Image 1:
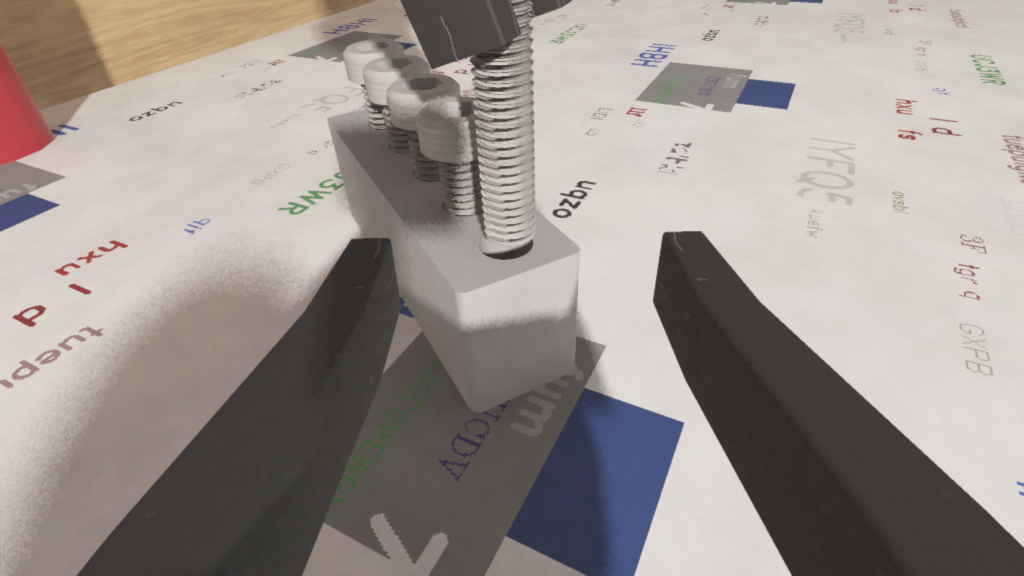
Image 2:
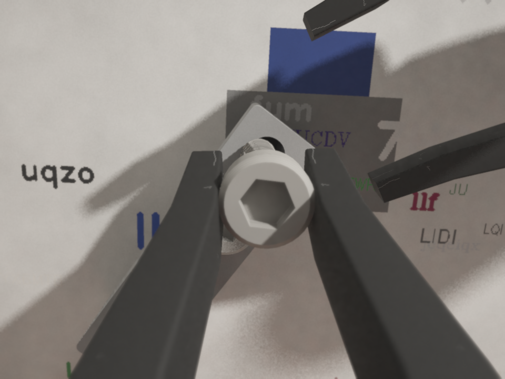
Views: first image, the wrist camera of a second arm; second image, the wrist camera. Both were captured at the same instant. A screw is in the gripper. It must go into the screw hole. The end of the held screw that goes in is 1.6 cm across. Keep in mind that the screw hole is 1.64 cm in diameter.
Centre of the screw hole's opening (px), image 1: (506, 243)
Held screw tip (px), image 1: (510, 232)
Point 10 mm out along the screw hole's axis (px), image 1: (504, 215)
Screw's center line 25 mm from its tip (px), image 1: (506, 155)
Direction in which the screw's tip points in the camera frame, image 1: [0.04, 0.78, 0.63]
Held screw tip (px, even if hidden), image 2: (258, 155)
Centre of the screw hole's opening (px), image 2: (266, 154)
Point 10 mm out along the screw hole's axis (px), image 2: (267, 158)
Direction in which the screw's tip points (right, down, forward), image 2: [-0.01, -0.23, 0.97]
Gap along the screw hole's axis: 2 mm
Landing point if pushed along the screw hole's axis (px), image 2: (258, 155)
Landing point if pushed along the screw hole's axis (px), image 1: (510, 237)
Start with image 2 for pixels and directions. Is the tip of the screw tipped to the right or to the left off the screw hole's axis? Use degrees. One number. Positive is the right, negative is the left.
0
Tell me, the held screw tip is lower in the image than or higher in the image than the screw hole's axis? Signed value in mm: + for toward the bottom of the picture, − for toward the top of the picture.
0
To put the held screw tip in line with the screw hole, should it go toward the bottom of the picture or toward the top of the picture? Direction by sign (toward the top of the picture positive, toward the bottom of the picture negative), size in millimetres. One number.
0
